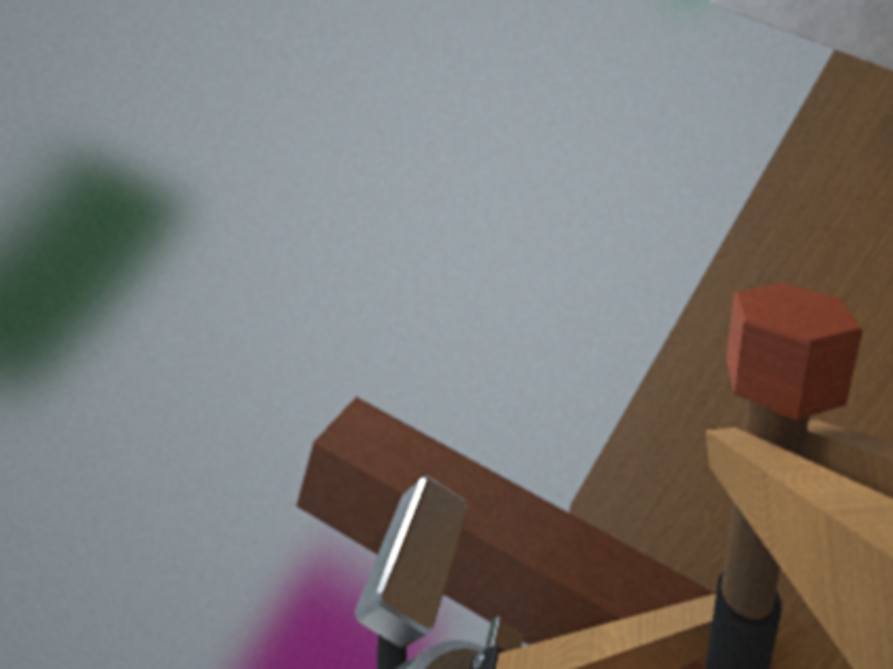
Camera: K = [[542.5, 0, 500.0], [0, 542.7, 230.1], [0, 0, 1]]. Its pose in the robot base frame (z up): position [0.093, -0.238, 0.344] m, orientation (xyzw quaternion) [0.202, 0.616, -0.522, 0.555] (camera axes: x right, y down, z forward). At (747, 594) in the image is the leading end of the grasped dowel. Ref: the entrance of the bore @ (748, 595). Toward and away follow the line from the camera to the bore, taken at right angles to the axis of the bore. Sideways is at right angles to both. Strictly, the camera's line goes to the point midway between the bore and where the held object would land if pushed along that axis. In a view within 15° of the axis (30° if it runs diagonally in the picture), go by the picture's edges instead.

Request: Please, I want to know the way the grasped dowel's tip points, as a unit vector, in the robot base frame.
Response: [0.93, 0.00, -0.38]
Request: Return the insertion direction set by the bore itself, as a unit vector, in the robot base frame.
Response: [0.93, 0.00, -0.38]
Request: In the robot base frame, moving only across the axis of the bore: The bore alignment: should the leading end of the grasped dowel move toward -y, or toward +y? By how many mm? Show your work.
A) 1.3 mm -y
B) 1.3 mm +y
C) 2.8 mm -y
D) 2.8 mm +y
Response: Move to the right ≈ 0.4 mm, along [-0.37, 0.20, -0.91]
Move away from the viewer ≈ 1.4 mm, along [-0.07, -0.98, -0.18]
y: 0.4 × 0.2 + 1.4 × -0.98 = -1.3 mm
Answer: A
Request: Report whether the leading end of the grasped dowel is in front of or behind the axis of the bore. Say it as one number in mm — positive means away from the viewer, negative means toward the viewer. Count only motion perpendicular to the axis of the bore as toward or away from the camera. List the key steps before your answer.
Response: Tip at (747, 594), bore at (748, 595)
Gap along the axis ≈ 1.7 mm
Pushed straight in, it lands at (746, 599)
Its miss has a component of 4.8 px toward the viewer
Scale that way ≈ 3.48 px/mm
Offset = 4.8 / 3.48 = 1.4 mm
Answer: -1.4
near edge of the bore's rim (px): (745, 617)
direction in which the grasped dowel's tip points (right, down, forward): [0.06, 0.93, 0.37]
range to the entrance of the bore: 18.1 cm
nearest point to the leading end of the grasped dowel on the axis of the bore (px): (749, 590)
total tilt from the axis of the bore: 0°
